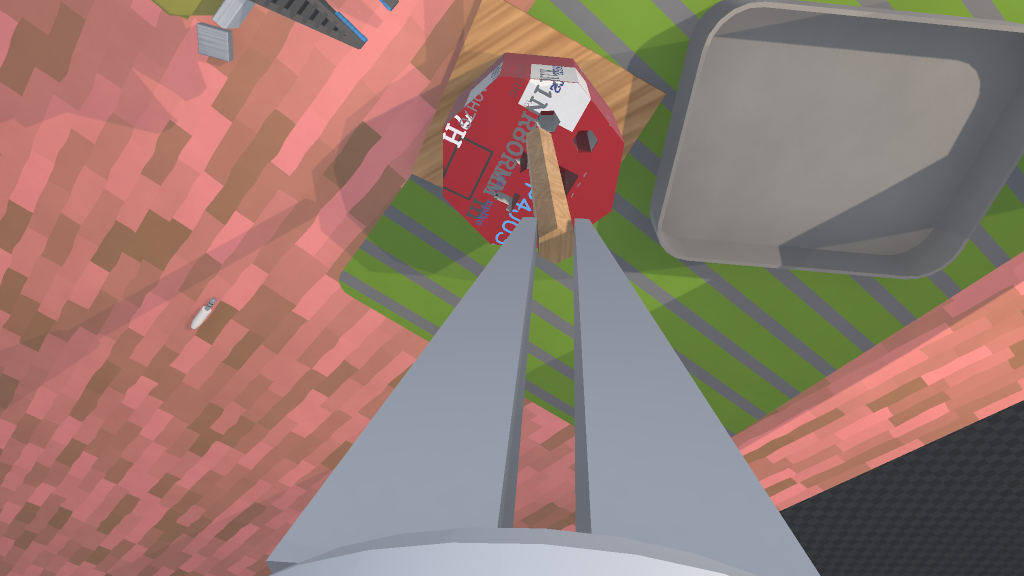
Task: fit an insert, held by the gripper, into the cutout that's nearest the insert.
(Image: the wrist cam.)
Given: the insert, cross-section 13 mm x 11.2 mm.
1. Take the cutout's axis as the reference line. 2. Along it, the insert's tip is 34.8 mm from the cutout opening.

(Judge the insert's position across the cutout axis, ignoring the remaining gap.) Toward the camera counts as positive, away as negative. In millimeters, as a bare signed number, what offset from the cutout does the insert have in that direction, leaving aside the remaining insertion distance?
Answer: 2.2
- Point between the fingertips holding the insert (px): [555, 228]
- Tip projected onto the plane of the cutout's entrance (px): [538, 117]
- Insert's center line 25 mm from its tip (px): [542, 161]
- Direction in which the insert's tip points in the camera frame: [-0.04, -0.57, 0.82]
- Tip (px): [538, 140]
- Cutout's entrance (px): [547, 122]
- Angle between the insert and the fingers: 6 degrees
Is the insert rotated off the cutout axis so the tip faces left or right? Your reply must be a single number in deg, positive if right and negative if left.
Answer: -4
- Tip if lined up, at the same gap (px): [548, 145]
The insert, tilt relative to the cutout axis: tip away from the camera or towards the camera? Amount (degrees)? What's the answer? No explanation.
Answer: 1 degree towards
